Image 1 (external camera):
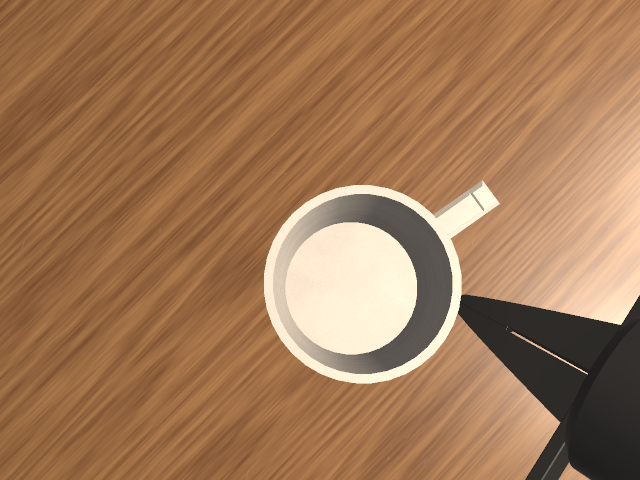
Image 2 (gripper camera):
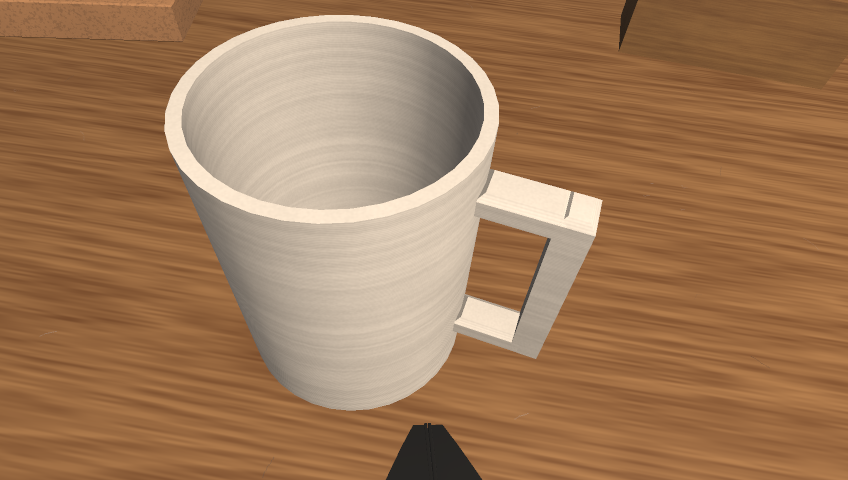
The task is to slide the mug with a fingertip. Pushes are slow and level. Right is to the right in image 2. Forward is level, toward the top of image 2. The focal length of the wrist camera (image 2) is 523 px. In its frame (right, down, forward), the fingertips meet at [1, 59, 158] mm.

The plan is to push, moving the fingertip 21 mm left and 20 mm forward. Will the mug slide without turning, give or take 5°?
No.

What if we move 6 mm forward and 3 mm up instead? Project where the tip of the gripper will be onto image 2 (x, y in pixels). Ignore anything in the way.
[427, 410]

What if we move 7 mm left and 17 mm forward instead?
[406, 380]
